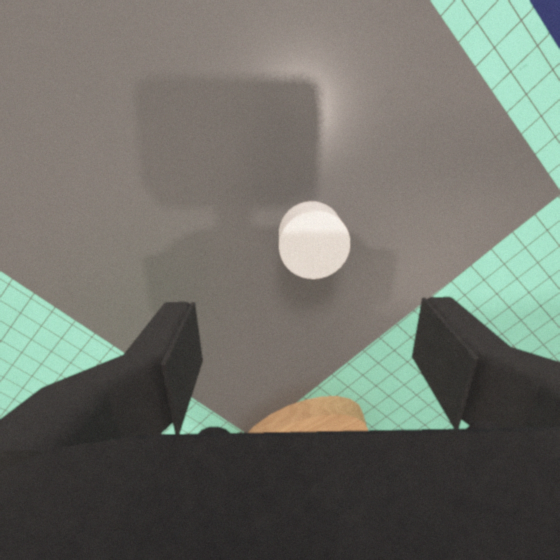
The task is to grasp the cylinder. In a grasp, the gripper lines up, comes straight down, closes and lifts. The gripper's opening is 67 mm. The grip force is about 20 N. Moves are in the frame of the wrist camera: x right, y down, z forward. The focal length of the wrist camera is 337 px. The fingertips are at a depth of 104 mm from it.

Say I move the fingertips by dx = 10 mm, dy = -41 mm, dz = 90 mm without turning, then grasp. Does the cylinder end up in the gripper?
Yes.

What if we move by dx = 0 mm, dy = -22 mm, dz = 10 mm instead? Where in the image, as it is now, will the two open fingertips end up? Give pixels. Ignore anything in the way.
[206, 263] and [403, 259]

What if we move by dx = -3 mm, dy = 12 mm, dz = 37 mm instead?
[213, 347] and [372, 344]

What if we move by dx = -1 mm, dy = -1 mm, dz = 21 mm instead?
[208, 319] and [389, 316]

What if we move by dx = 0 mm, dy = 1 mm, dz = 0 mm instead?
[199, 336] and [416, 332]
